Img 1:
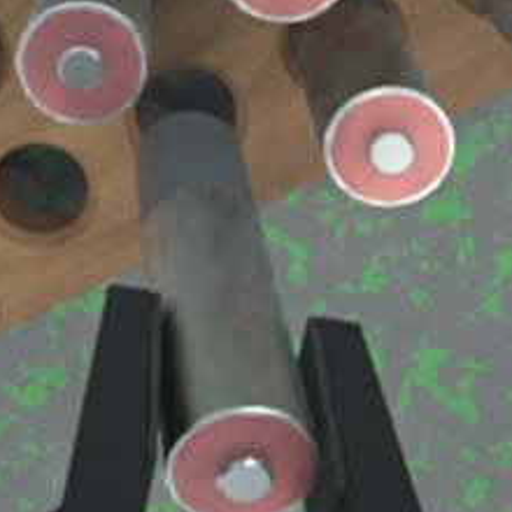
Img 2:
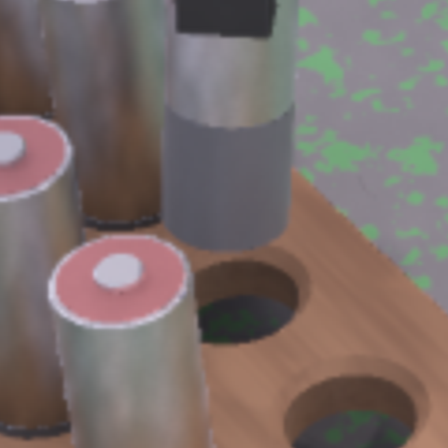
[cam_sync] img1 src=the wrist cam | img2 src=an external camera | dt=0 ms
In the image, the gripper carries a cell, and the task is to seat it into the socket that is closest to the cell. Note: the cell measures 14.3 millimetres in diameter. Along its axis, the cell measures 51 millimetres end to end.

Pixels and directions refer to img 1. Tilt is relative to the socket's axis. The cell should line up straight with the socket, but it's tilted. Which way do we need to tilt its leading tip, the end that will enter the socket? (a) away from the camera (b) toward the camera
a

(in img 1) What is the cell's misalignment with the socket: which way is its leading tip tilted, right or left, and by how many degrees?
Left, 4.5 degrees

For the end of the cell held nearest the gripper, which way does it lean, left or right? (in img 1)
right
